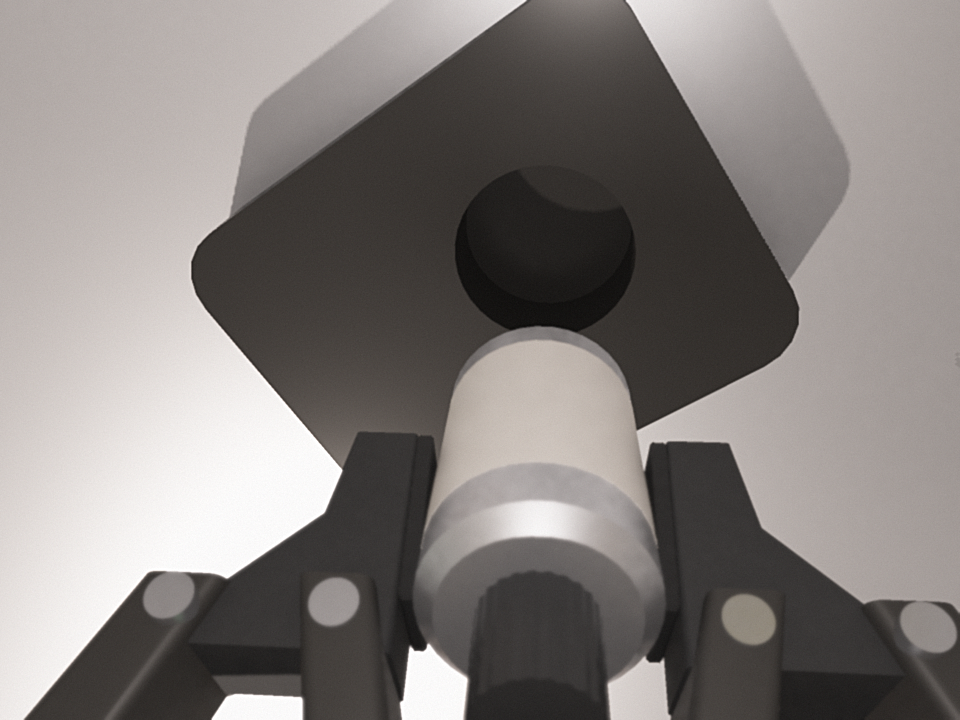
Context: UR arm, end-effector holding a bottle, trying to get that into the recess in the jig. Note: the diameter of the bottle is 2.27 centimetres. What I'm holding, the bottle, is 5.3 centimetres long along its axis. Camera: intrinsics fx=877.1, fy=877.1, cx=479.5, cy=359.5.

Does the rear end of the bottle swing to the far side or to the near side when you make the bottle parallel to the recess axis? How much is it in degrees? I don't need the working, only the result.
far side, 0.9°

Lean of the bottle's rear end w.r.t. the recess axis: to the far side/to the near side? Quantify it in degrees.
near side, 0.9°
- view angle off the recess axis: 19.8°
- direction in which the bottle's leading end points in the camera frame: [0.07, -0.43, 0.90]
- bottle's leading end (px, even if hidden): (540, 400)
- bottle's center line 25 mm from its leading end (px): (539, 514)
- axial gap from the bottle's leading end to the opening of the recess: 42 mm
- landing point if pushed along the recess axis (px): (552, 282)

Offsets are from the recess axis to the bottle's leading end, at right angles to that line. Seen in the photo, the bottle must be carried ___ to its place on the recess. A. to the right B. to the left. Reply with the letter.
B

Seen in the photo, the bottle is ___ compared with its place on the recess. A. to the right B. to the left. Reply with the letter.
A
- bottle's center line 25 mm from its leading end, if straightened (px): (528, 516)
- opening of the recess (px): (544, 255)

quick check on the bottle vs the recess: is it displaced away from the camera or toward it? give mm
away from the camera, 5 mm

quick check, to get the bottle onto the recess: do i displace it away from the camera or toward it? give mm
toward the camera, 5 mm
